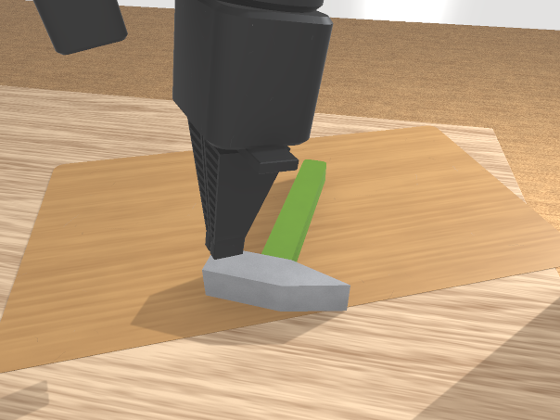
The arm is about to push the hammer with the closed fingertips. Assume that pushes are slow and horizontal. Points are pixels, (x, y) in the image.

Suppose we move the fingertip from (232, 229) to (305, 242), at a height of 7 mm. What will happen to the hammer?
It slides, and turns clockwise by about 35° (seen from above).
